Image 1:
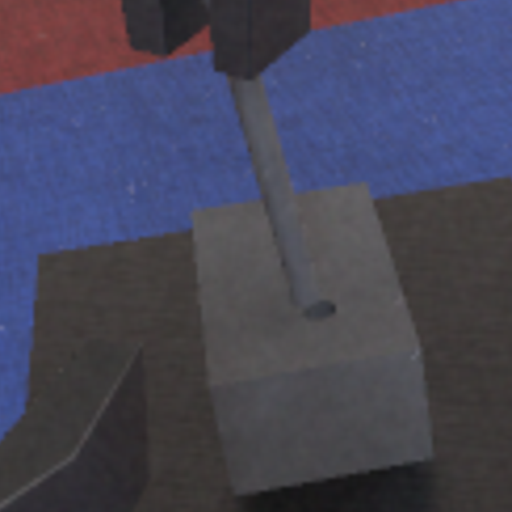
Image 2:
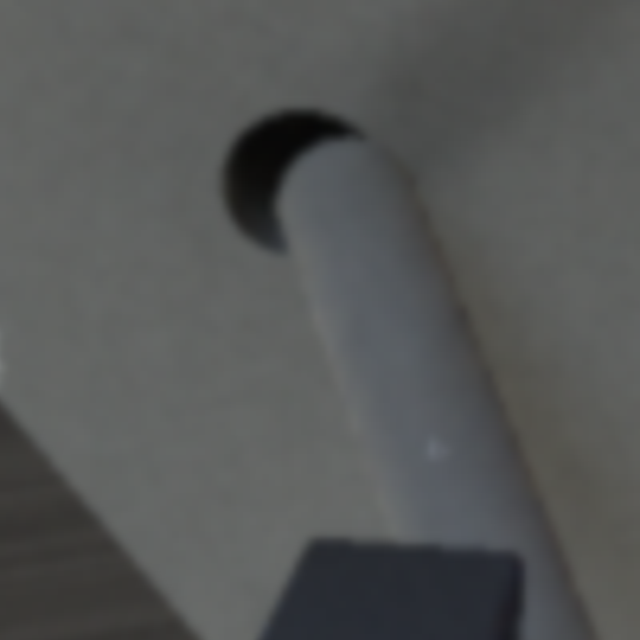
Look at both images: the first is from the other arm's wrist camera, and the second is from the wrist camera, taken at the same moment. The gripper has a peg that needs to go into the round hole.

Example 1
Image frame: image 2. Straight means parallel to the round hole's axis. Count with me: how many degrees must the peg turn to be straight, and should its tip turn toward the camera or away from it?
3 degrees, away from the camera.

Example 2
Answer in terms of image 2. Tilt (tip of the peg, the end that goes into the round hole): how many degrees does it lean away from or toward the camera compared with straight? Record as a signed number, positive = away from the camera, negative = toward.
-3°

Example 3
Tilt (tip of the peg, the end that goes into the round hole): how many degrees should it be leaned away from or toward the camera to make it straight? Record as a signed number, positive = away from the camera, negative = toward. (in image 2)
3°

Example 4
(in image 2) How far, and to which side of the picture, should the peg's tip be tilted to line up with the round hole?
9° to the right

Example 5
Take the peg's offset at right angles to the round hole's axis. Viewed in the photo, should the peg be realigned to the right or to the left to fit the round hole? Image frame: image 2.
Left

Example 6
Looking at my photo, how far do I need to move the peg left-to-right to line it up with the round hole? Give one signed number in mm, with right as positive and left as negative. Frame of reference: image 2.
-2 mm
